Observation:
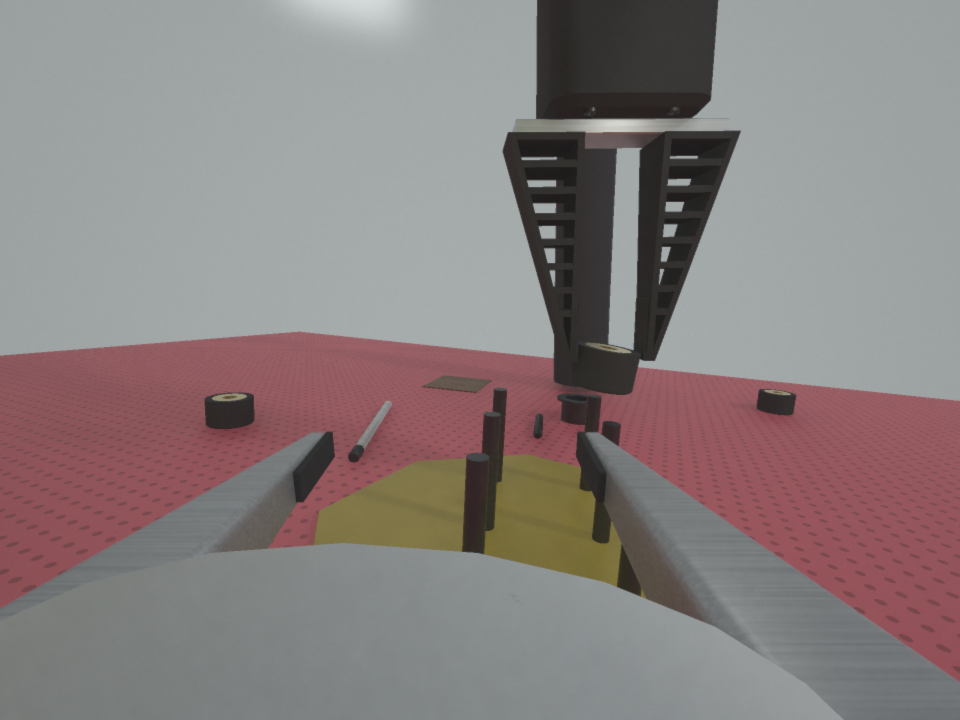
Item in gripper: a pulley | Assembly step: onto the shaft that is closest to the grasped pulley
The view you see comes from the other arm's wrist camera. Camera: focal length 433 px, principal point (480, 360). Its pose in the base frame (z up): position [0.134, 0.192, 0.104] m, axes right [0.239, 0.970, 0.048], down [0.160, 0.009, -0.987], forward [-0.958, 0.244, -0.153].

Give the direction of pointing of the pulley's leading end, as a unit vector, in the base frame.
[-0.07, -0.09, -0.99]

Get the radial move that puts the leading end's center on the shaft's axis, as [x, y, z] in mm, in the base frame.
[-6.8, 1.6, 0.0]

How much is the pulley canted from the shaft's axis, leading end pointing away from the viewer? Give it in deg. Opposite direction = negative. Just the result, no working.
1

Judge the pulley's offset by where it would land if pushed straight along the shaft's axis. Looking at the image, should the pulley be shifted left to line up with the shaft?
Yes

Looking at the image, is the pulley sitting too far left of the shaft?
No

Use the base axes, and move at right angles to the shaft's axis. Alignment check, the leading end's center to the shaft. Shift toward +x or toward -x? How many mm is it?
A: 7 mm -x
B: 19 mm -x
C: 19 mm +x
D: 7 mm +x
A

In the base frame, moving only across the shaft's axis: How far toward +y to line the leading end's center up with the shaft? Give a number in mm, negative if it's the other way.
2

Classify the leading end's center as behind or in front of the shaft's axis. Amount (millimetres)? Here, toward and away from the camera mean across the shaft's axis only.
Hard to tell from this view: somewhere between 8 mm in front and 2 mm behind. I'd look again from closer, or from another side.

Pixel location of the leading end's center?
(599, 385)

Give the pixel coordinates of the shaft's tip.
(594, 396)

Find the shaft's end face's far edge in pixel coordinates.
(594, 394)

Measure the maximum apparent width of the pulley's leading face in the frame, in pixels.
65

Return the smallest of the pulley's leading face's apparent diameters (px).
13

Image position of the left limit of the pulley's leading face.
(568, 379)

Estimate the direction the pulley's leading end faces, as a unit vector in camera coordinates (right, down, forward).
[-0.15, 0.97, 0.20]

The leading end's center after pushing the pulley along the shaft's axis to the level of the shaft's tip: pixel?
(598, 399)

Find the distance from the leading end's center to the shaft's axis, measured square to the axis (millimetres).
7
